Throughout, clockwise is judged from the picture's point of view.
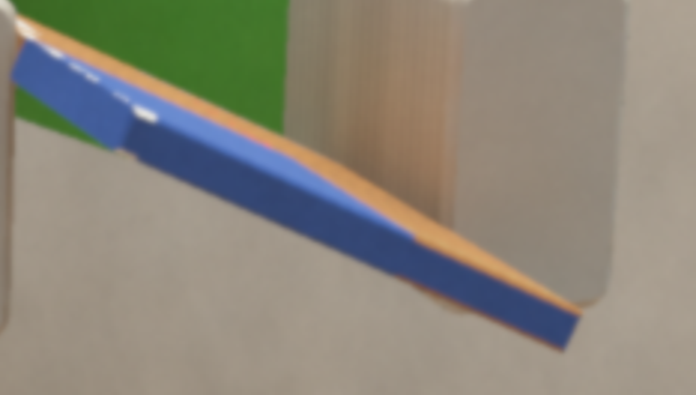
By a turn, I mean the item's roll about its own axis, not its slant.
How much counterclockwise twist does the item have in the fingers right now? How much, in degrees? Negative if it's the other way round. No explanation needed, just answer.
-25

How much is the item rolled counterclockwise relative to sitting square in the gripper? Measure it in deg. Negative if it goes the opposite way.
-25
